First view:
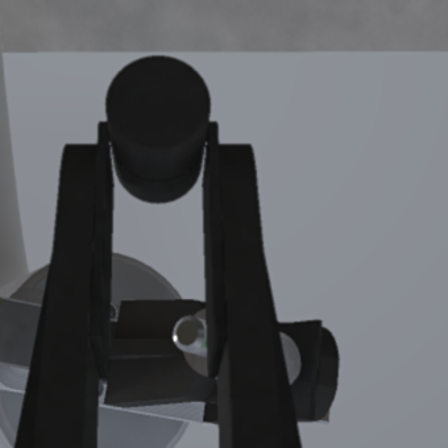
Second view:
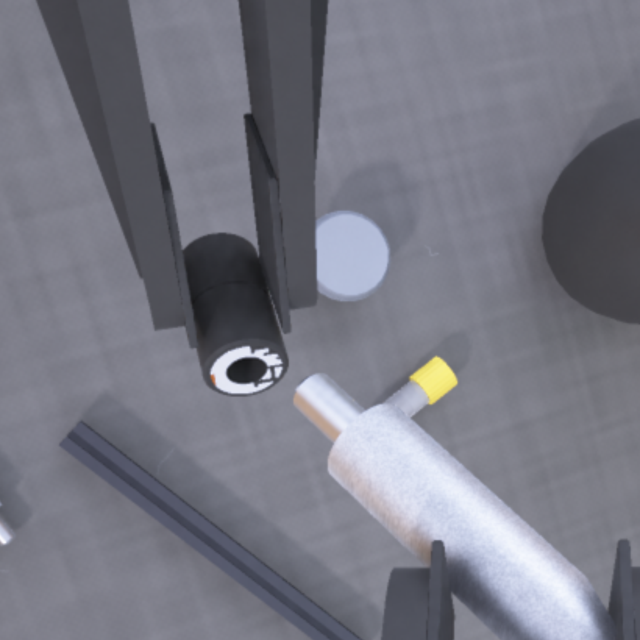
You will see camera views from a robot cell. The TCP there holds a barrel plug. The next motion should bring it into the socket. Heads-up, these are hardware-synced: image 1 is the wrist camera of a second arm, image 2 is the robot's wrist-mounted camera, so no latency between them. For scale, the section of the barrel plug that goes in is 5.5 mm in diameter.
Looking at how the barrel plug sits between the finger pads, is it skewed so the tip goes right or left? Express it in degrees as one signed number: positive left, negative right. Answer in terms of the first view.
45
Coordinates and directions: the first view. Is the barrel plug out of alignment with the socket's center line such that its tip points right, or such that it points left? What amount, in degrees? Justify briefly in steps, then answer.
Tip at (187, 332)
10 mm back along its center line: (210, 340)
If it were straight, that would be at (185, 339)
The difference has a component of 25.4 px right
At about 5.97 px/mm, that's 25.4 / 5.97 = 4.3 mm
Its tail end leans asin(4.3 / 10) = 25° that way, so its tip points left
Answer: 25° left
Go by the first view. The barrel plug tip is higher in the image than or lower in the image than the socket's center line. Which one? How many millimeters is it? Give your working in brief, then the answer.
Tip at (187, 332), socket at (158, 161)
Gap along the axis ≈ 22.6 mm
Pushed straight in, it lands at (192, 313)
Its miss has a component of 151.9 px down in the image
Scale that way ≈ 7.17 px/mm
Offset = 151.9 / 7.17 = 21.2 mm
Answer: 21.2 mm lower
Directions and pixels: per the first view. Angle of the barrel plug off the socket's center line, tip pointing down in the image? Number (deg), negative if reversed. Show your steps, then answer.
Tip at (187, 332)
10 mm back along its center line: (210, 340)
If it were straight, that would be at (185, 339)
The difference has a component of 1.5 px down in the image
At about 6.24 px/mm, that's 1.5 / 6.24 = 0.2 mm
Its tail end leans asin(0.2 / 10) = 1° that way, so its tip points up in the image
Answer: -1
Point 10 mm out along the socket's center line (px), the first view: (158, 180)
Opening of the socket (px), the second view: (246, 370)
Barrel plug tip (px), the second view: (307, 387)
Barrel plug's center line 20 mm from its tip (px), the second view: (415, 488)
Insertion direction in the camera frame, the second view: [-0.34, -0.77, 0.54]
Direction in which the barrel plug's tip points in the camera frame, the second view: [-0.71, -0.60, 0.37]
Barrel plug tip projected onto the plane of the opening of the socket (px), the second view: (269, 261)
